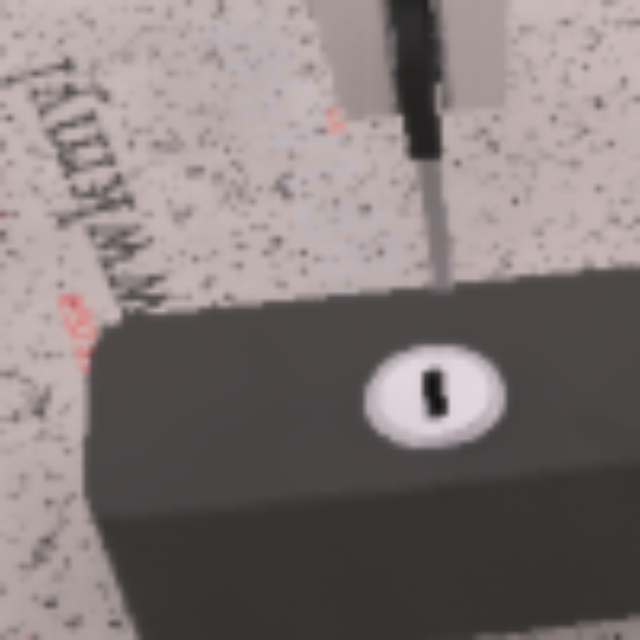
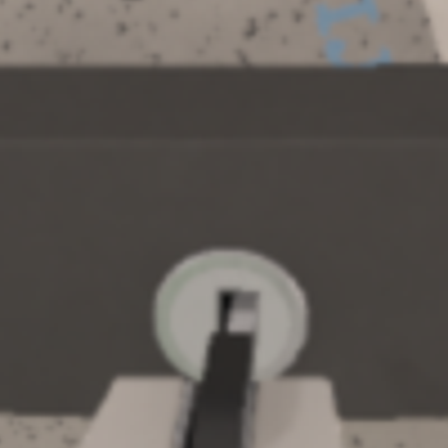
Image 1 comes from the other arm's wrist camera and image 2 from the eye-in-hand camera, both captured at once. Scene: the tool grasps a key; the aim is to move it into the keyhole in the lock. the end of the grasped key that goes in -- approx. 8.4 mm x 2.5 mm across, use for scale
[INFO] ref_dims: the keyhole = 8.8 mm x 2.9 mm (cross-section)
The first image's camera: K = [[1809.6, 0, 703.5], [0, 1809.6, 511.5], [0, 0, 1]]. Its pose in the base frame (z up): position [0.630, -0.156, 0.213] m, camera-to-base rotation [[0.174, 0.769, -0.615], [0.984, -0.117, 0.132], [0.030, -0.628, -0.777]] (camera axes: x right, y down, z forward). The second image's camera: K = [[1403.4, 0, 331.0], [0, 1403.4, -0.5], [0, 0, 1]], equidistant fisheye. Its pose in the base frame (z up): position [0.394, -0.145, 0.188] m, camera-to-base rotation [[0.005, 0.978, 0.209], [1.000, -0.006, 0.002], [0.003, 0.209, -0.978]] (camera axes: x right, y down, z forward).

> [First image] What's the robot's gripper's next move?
Turn the key 3° counterclockwise, as seen from its rear end. Move the key 3 mm left and 8 mm to the near side. Then guide it straight in.
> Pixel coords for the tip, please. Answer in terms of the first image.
(444, 285)
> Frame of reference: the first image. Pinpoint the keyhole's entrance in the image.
(434, 393)
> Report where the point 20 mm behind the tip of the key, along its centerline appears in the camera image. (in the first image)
(430, 165)
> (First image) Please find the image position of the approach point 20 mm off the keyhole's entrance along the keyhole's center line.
(420, 283)
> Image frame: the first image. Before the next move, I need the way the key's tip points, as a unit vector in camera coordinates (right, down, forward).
[-0.03, 0.63, 0.78]
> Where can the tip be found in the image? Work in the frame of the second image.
(247, 301)
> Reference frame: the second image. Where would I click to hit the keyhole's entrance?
(229, 322)
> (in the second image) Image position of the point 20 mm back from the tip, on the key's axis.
(235, 385)
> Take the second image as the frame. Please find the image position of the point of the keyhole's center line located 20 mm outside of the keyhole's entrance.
(217, 402)
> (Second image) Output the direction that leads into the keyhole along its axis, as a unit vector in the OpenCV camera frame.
[0.00, -0.21, 0.98]
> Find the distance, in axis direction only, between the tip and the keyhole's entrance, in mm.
12
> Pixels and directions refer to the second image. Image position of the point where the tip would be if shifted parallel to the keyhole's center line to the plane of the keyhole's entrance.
(252, 260)
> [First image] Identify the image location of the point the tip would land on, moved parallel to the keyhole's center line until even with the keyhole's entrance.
(451, 347)
